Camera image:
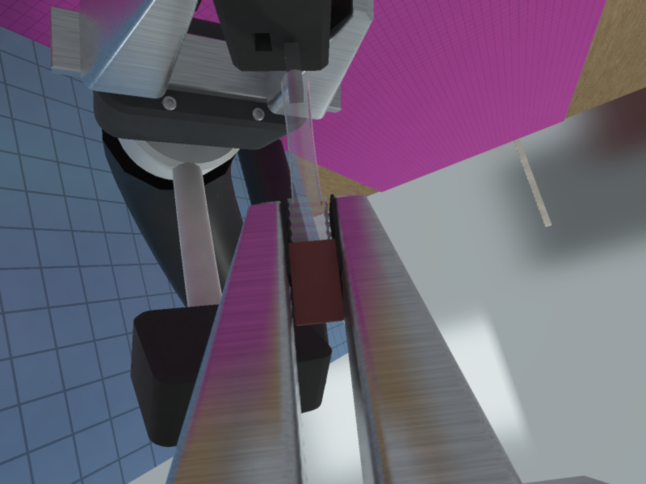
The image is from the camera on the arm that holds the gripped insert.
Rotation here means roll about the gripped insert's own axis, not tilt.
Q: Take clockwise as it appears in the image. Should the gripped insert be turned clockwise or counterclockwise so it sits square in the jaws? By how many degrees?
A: 0°
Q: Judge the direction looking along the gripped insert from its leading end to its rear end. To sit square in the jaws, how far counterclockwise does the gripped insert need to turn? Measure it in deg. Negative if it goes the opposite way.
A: 0
